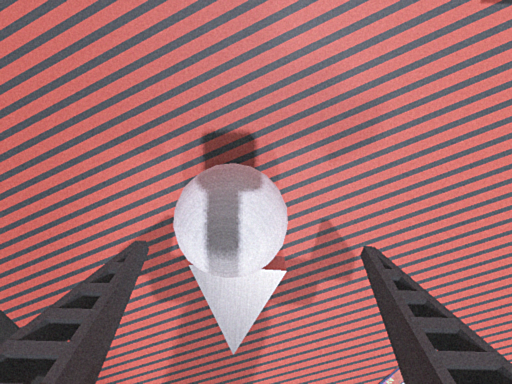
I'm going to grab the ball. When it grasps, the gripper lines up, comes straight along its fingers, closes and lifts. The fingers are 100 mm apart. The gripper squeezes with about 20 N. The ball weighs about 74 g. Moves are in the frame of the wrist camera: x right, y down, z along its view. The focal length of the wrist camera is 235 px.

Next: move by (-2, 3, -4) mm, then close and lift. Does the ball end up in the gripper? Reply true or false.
false
